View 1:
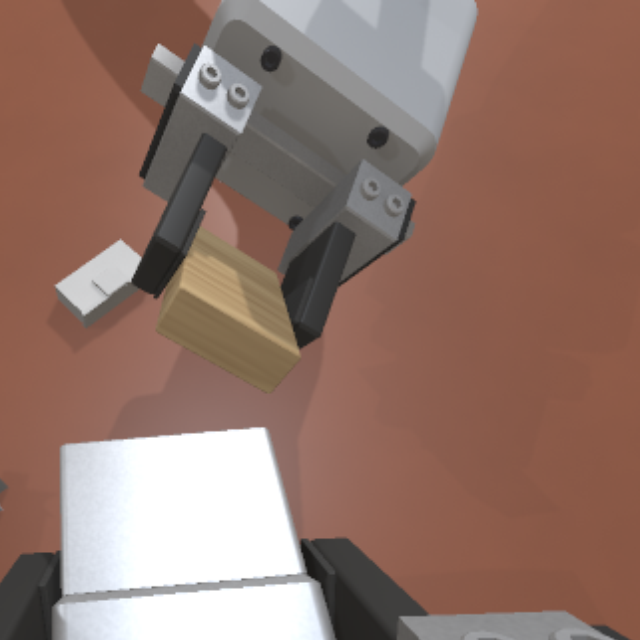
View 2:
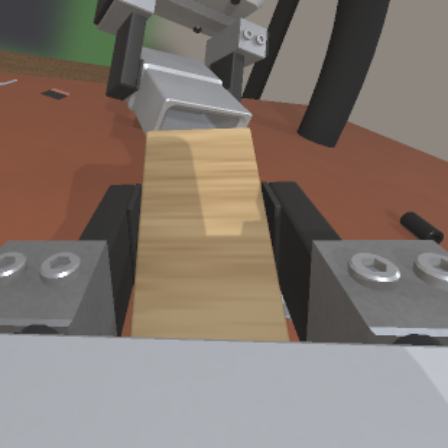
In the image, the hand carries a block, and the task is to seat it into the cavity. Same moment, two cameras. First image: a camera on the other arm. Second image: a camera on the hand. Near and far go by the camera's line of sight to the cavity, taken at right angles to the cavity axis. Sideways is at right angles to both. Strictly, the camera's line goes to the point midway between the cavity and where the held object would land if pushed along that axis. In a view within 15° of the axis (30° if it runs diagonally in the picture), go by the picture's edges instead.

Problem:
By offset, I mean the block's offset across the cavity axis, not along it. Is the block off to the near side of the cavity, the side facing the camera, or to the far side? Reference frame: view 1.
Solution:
near
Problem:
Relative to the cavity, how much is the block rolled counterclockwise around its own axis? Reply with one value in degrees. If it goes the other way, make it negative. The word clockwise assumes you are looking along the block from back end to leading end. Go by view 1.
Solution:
+28
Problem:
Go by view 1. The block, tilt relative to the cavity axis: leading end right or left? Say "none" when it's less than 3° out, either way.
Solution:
Left
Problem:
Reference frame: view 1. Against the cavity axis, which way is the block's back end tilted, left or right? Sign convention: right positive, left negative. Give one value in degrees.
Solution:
+8
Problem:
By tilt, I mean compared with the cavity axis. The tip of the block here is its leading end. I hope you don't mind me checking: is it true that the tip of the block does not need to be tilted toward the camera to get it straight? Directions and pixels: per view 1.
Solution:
Yes
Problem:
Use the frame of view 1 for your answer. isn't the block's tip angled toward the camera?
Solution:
yes
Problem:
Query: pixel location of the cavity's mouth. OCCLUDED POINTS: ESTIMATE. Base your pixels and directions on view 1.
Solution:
[162, 461]
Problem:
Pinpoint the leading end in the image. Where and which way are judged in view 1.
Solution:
[227, 344]
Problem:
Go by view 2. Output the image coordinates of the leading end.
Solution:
[197, 140]
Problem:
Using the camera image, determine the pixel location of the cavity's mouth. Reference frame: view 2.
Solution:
[202, 129]
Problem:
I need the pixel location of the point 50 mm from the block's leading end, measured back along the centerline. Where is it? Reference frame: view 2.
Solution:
[206, 324]
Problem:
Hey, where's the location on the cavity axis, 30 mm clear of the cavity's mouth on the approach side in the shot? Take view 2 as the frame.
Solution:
[239, 178]
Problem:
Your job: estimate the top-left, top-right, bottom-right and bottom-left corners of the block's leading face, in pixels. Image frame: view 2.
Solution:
[146, 130], [250, 126], [246, 149], [150, 152]
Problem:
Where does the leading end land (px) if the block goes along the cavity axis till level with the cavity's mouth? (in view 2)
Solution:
[173, 104]
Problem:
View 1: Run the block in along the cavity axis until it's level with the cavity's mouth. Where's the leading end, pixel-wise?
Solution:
[249, 432]
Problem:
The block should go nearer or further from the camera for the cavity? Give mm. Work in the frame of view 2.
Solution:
Further, 18.5 mm.
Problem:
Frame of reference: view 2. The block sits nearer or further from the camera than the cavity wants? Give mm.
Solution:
Nearer, 18.5 mm.
